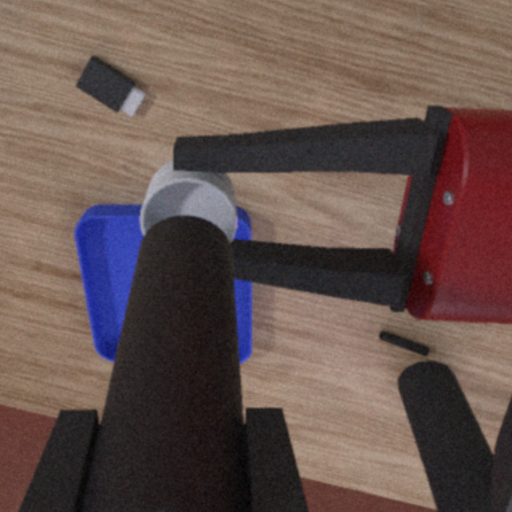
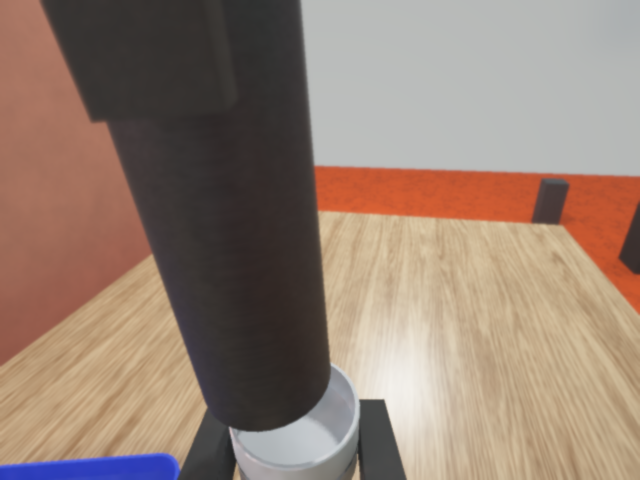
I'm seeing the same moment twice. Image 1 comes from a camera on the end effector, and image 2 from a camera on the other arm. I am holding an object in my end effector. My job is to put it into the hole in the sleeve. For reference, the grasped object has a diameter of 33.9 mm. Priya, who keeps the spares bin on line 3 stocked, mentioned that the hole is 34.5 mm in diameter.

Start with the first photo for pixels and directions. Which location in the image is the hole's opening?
(188, 223)
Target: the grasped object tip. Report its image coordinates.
(185, 255)
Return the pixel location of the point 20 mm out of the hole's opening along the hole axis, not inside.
(184, 251)
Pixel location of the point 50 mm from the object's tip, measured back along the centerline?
(177, 361)
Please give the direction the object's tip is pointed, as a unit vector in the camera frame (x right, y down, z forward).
[0.00, -0.46, 0.89]
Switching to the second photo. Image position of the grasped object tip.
(267, 371)
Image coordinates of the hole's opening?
(294, 402)
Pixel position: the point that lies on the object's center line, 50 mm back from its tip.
(232, 200)
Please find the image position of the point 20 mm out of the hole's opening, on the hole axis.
(289, 351)
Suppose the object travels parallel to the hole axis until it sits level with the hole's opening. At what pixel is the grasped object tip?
(271, 402)
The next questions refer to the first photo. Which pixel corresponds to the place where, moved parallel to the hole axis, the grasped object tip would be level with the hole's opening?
(187, 237)
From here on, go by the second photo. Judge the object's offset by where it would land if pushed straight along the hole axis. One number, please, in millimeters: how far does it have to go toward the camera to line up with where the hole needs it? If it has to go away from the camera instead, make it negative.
+1 mm
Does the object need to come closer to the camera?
Yes.
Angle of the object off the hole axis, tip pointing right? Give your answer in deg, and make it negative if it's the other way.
3
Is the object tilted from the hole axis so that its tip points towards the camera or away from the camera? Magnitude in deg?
Away, 1°
